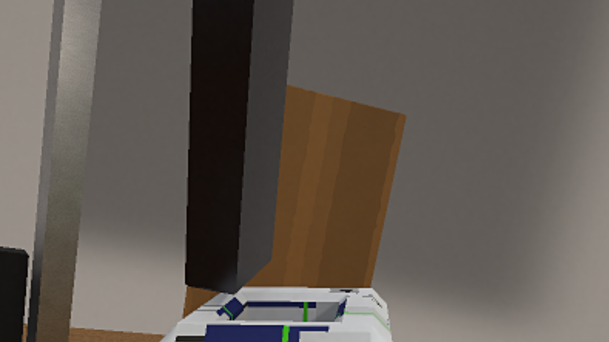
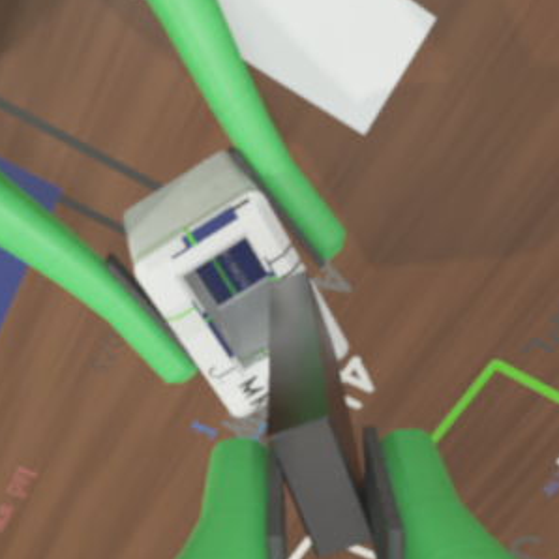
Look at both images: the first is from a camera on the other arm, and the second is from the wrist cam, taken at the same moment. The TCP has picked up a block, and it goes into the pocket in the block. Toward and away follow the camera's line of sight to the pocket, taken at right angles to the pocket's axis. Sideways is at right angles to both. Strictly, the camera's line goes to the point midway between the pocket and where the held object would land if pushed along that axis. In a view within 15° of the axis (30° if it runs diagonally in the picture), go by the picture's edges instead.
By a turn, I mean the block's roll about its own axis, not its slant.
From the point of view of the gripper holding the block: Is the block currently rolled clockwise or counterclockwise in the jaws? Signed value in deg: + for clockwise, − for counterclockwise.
-18

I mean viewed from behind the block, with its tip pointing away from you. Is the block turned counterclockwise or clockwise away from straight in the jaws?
Counterclockwise

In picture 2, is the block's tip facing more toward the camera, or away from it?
Away
